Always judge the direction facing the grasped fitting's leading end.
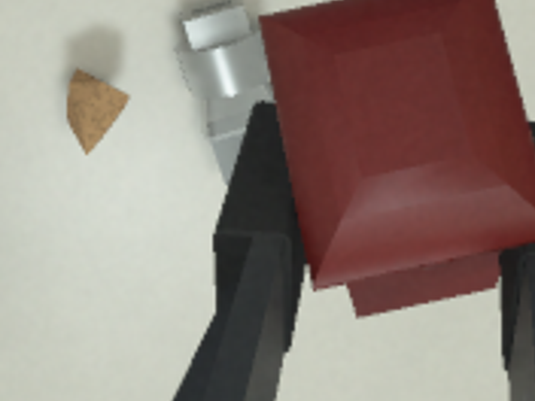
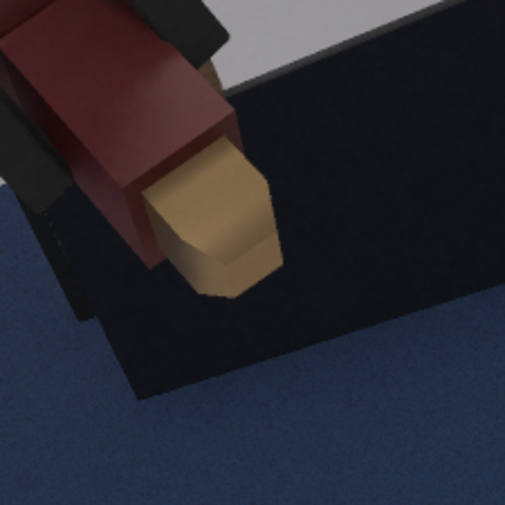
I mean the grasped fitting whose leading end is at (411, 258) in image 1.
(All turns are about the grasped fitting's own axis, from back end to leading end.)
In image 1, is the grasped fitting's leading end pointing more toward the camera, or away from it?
Away
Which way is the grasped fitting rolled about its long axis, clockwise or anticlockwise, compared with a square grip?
Clockwise
